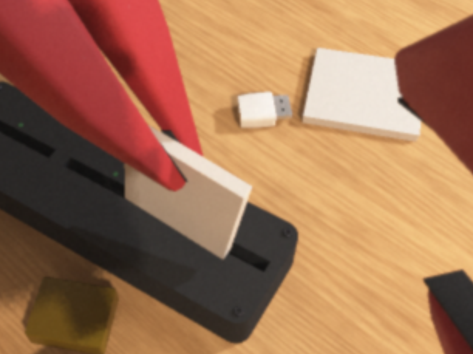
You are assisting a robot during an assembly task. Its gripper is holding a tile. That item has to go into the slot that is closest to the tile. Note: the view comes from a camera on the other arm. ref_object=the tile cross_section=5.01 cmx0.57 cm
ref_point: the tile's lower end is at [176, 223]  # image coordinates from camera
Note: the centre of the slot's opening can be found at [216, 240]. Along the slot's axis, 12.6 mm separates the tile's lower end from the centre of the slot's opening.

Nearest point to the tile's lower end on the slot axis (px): [216, 226]
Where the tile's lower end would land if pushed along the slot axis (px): [178, 237]
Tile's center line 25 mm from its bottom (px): [180, 198]
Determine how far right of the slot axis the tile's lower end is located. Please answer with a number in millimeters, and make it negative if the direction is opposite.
-17.0
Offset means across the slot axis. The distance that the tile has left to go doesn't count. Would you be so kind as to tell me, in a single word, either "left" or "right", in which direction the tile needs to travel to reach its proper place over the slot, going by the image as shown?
right
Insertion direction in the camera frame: [0.07, 0.54, 0.84]
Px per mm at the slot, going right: 2.3
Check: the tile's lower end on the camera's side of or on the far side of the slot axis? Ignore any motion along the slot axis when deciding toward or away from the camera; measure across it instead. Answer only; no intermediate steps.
Far side
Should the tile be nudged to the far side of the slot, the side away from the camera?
No
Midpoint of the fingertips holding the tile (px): [187, 174]
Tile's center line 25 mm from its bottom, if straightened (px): [173, 192]
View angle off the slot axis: 28°
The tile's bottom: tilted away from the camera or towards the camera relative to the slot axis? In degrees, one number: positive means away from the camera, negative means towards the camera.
6
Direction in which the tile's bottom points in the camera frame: [-0.04, 0.44, 0.89]
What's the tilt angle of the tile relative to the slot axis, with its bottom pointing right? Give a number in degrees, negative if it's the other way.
-6
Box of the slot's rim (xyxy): [165, 210, 270, 272]
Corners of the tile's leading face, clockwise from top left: [132, 188], [229, 249], [222, 259], [125, 198]
